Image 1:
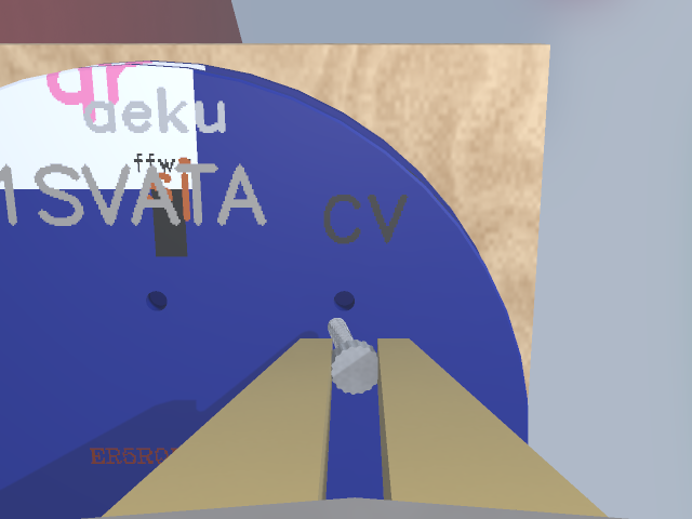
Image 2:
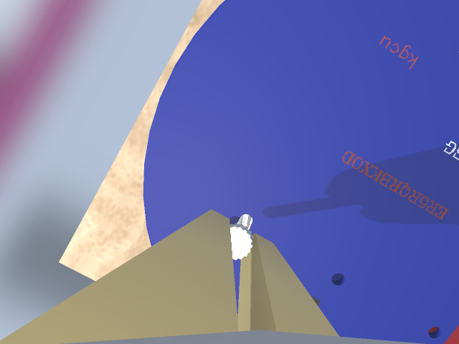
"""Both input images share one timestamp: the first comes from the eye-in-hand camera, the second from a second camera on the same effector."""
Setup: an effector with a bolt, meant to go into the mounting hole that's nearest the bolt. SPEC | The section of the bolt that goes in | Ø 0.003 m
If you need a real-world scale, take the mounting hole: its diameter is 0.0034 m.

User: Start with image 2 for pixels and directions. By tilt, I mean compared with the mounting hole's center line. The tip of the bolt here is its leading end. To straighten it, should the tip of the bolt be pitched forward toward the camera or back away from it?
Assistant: The tip should be pitched forward toward the camera.
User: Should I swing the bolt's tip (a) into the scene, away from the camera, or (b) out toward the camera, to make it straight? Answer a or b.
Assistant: b
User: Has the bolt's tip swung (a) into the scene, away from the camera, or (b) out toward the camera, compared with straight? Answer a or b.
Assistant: a
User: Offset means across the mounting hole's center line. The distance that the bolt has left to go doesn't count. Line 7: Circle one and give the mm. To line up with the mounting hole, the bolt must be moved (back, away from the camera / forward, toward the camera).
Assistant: Back, away from the camera, 1.9 mm
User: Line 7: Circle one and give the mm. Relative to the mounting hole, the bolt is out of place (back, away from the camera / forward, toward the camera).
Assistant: Forward, toward the camera, 1.9 mm
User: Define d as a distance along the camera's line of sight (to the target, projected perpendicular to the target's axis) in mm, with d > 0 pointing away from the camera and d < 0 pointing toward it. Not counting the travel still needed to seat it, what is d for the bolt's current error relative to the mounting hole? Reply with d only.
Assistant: -1.9
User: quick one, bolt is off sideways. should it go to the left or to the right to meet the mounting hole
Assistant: to the left
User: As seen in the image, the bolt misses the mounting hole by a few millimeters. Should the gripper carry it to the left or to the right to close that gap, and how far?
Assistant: To the left, 2.6 mm
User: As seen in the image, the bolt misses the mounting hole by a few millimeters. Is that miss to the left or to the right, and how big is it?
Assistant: To the right, 2.6 mm
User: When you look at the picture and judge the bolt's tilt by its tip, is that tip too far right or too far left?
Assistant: The tip is too far right.
